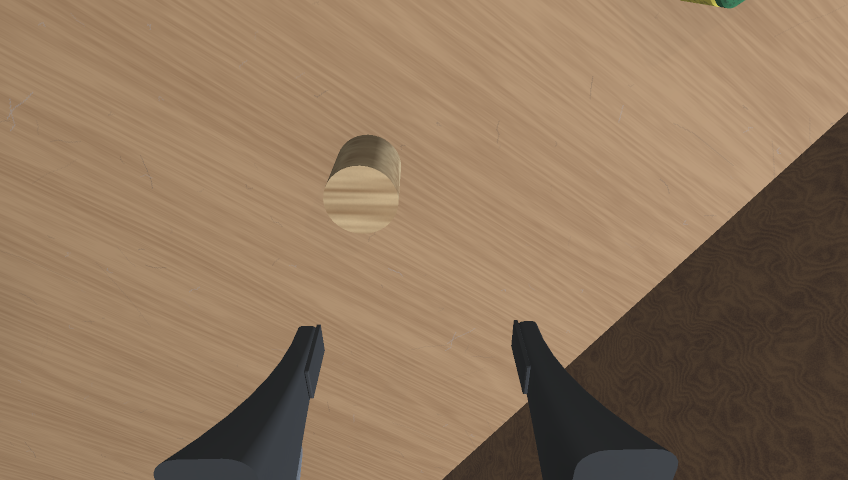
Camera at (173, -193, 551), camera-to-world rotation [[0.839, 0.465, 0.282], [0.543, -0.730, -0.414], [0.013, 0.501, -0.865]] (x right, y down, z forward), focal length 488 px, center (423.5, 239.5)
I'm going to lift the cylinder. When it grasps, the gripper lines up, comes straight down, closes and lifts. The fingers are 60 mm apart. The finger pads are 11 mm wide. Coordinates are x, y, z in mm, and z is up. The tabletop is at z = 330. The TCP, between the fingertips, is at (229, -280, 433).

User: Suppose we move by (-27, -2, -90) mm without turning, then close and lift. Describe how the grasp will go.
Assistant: It's held firmly, and lifts cleanly.

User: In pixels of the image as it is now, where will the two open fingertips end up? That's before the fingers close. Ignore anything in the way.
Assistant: (302, 185) and (431, 182)

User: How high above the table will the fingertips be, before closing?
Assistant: 12 mm
